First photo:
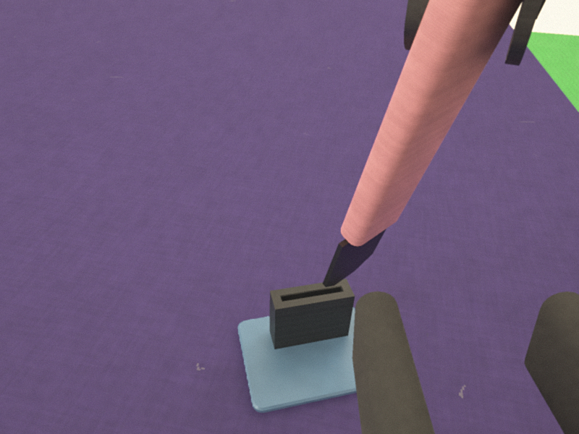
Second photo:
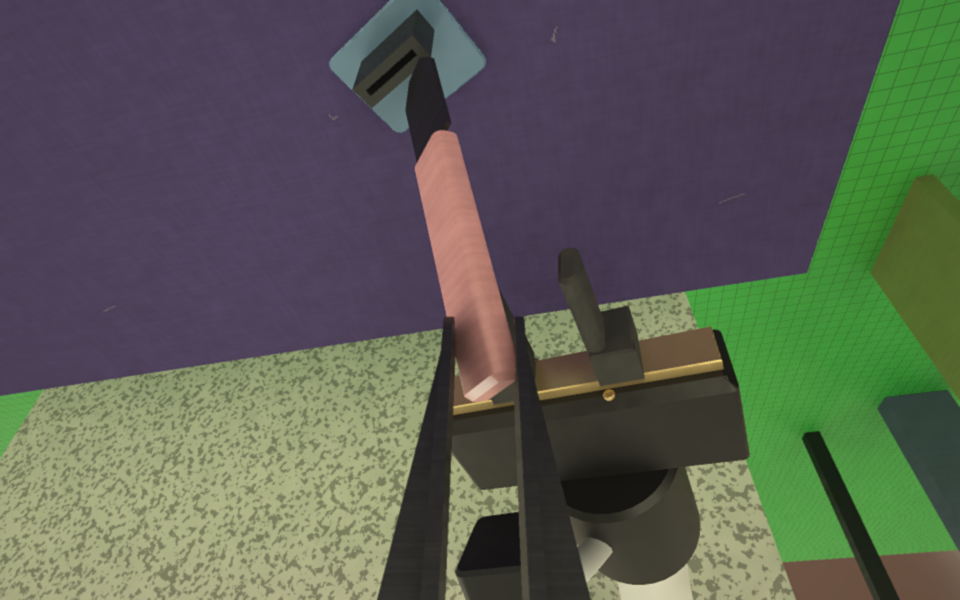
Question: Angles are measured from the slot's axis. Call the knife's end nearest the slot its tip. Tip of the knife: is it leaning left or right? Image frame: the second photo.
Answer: Left.
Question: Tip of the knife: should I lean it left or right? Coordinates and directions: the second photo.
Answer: Right.
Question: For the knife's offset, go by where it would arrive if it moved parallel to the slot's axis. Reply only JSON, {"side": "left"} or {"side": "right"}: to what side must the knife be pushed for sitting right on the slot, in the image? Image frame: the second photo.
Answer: {"side": "left"}
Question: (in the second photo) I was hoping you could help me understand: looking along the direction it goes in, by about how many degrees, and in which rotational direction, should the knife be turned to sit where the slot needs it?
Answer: 26° clockwise
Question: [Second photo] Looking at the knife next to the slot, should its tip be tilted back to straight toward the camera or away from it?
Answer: Its tip should be tilted back away from the camera.
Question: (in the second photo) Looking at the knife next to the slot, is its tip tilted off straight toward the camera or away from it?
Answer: Its tip is tilted off toward the camera.
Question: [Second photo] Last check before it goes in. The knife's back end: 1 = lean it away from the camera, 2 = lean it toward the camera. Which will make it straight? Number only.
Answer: 2
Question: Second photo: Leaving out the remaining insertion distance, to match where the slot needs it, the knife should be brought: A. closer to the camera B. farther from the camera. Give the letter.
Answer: B
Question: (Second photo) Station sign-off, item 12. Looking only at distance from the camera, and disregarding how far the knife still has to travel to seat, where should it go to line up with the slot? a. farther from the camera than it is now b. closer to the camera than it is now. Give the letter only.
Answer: a
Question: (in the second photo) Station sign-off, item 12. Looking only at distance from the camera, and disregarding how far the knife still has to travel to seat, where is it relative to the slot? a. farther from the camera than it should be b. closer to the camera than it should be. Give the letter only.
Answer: b
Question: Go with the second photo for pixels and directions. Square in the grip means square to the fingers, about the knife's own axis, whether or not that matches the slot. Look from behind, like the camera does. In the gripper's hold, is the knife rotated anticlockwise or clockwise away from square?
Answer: It's rotated clockwise by 28 degrees.
